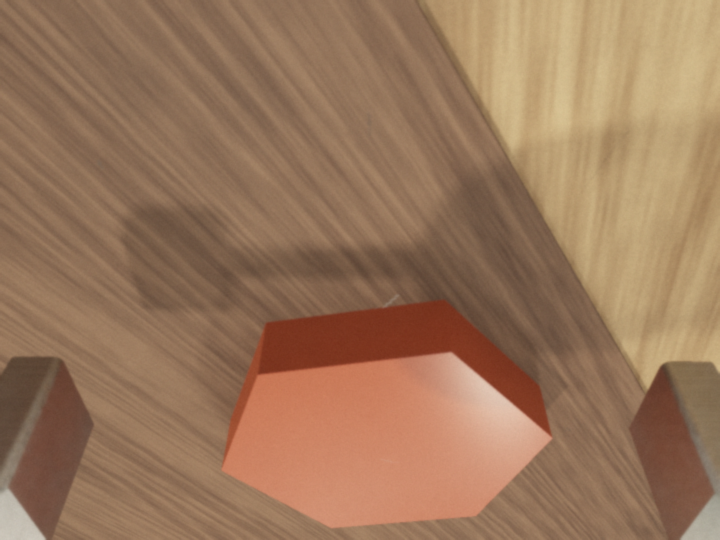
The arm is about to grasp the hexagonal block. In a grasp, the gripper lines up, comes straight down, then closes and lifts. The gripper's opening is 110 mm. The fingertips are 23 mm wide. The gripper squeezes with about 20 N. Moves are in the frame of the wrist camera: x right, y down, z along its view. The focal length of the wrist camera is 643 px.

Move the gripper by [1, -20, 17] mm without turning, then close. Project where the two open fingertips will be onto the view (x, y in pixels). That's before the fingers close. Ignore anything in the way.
[119, 290] and [614, 293]

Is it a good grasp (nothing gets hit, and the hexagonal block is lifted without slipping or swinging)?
No.

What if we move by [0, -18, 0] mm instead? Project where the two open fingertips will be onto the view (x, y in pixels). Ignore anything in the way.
[79, 302] and [643, 306]
